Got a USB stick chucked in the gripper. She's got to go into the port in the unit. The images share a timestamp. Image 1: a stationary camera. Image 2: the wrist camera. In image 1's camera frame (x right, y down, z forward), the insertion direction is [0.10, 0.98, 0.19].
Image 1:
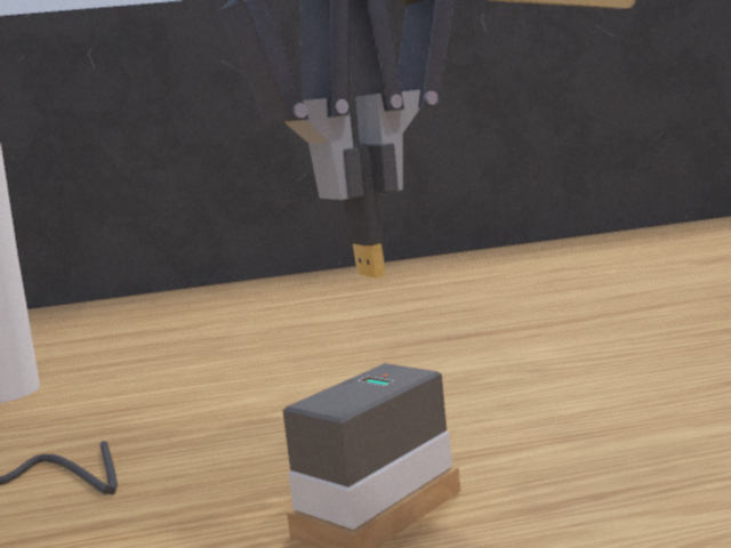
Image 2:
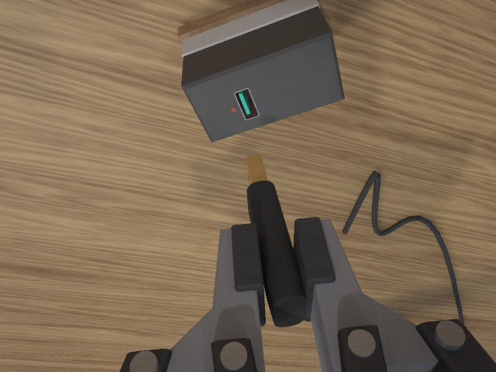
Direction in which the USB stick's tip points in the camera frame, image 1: [0.15, 0.96, 0.24]
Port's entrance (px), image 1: x=375, y=380
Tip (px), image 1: x=371, y=275
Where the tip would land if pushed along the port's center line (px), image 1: x=382, y=382
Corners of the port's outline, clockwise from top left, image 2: x=234, y=93, x=248, y=88, x=258, y=115, x=246, y=119
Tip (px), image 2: x=253, y=170
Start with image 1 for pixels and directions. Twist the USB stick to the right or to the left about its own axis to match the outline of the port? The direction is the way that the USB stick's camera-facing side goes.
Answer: Right
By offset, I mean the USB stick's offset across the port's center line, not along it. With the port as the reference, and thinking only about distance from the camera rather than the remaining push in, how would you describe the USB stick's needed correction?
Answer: Further from the camera
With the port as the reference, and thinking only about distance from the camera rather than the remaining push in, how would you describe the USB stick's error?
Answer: Closer to the camera than the target
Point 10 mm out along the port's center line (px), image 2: x=249, y=120
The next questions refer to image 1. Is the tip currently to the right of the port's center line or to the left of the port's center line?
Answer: Right
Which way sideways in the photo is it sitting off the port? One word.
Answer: right
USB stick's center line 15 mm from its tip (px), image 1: x=365, y=234
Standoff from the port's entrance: 40.0 mm
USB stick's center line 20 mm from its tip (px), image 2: x=266, y=220
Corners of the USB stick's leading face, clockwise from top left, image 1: x=357, y=274, x=367, y=271, x=386, y=275, x=375, y=278
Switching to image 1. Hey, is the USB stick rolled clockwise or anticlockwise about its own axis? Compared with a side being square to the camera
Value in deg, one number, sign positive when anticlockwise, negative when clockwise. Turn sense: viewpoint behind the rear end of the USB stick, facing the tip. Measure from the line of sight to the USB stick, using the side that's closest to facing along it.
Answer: 32
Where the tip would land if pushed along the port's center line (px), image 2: x=244, y=97
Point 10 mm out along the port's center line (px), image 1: x=373, y=354
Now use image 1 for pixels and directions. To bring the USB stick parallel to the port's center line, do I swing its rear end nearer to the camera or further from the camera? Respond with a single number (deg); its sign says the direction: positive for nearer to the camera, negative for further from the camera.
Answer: -3
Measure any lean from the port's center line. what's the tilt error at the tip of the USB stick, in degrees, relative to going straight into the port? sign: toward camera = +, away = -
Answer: -3°
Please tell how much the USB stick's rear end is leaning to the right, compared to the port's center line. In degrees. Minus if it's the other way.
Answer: -3
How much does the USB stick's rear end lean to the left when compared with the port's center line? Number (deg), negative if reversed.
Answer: 3
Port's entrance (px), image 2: x=247, y=104
